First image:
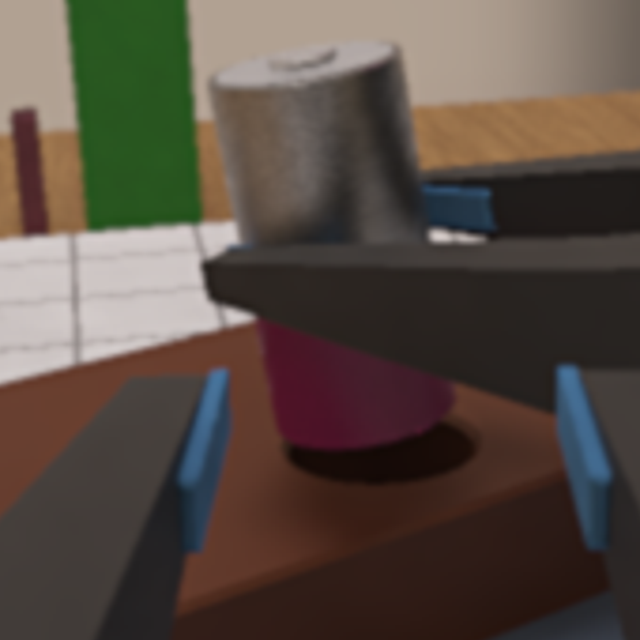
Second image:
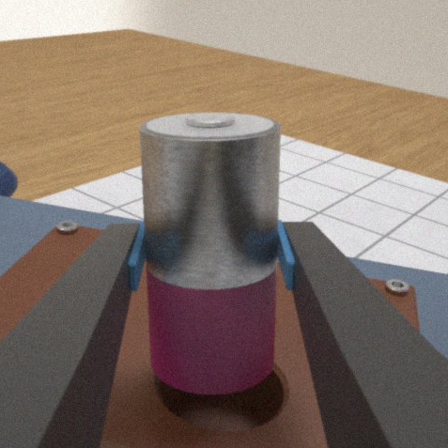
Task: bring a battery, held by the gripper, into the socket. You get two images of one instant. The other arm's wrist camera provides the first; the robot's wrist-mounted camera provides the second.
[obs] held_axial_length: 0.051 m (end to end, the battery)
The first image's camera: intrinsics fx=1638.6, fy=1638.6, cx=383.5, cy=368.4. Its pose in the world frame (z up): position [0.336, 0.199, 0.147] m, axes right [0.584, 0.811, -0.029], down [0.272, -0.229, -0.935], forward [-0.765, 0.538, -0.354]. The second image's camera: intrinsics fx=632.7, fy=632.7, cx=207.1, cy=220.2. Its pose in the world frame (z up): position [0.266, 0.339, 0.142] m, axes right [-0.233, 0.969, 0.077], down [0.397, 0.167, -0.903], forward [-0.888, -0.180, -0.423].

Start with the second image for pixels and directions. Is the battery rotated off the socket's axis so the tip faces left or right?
right
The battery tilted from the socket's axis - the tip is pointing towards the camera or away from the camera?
towards
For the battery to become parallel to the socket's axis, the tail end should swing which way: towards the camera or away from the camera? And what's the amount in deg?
towards, 5 deg
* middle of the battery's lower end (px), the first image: (366,411)
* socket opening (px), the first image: (381,442)
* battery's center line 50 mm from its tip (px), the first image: (303,62)
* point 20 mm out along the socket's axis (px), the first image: (377,310)
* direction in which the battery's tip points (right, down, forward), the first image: [0.16, 0.92, 0.35]
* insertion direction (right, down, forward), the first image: [0.03, 0.93, 0.35]
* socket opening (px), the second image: (221,382)
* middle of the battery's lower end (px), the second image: (212,359)
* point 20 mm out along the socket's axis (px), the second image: (230,303)
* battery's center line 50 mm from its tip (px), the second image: (210,123)
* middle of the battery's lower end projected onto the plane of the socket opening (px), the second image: (210,380)
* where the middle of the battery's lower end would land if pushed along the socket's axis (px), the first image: (367,447)
